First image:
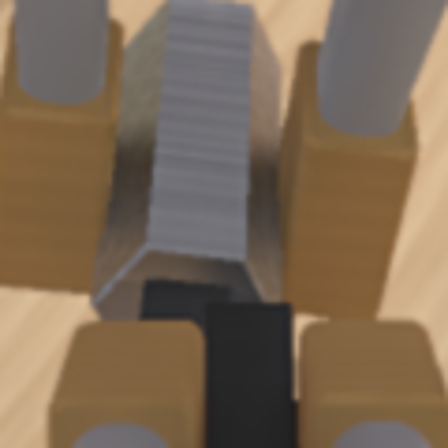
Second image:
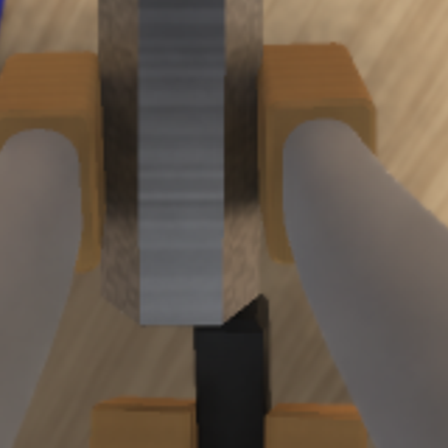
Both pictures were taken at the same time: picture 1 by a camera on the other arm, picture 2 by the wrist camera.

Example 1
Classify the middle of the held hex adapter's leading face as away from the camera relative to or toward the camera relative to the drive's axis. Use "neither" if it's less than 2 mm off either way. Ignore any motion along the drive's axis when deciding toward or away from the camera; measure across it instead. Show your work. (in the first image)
The first image: leading end at (185, 317), drive at (248, 326)
The second image: leading end at (180, 299), drive at (231, 306)
Let g be the gap along the axis, d the offset away from the first image's camera, and s the offset to the right in the first image
s ≈ -4.6 mm
In the first image it looks 0.7 mm out along the axis: 0.71 g - 0.71 d - 0.02 s = 0.7
In the second image it looks 0.8 mm out along the axis: 0.88 g + 0.47 d - 0.04 s = 0.8
Solving: g = 0.8 mm, d = -0.1 mm
Answer: neither

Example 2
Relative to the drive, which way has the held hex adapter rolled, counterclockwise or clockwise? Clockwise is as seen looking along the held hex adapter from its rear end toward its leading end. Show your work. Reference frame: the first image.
Across its leading end, its midline runs from (94, 307) to (275, 328)
Matched to the drive, that would run from (94, 316) to (276, 318)
So it's rolled about 8° counterclockwise
Answer: Counterclockwise

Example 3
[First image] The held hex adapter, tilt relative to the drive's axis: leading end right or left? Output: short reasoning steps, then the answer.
Leading end at (185, 317)
30 mm back along its center line: (200, 92)
If it were straight, that would be at (190, 68)
The difference has a component of 10.2 px right
At about 11.79 px/mm, that's 10.2 / 11.79 = 0.9 mm
Its rear end leans asin(0.9 / 30) = 2° that way, so its leading end points left
Answer: Left

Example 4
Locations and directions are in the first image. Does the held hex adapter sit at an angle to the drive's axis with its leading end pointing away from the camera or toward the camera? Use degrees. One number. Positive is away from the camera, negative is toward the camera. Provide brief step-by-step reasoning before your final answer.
Leading end at (185, 317)
30 mm back along its center line: (200, 92)
If it were straight, that would be at (190, 68)
The difference has a component of 23.7 px away from the camera
At about 9.42 px/mm, that's 23.7 / 9.42 = 2.5 mm
Its rear end leans asin(2.5 / 30) = 5° that way, so its leading end points toward the camera
Answer: -5
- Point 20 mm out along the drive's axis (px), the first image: (245, 150)
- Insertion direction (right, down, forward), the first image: [0.03, 0.68, -0.73]
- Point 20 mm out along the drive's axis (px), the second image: (225, 95)
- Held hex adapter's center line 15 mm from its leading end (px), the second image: (180, 137)
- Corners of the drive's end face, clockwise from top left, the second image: (205, 292), (262, 293), (258, 321), (198, 320)
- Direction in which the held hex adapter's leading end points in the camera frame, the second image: [-0.01, 0.98, 0.21]
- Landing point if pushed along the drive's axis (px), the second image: (180, 306)
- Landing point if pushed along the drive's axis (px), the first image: (185, 324)
